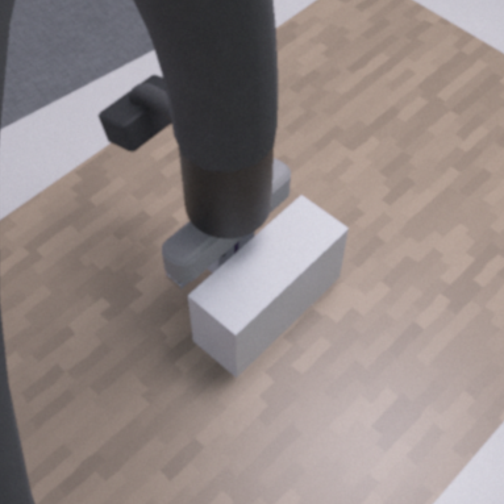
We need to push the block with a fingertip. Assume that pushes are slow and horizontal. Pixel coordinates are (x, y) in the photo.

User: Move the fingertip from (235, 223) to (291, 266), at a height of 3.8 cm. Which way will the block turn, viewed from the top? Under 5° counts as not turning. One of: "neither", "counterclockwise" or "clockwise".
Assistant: clockwise
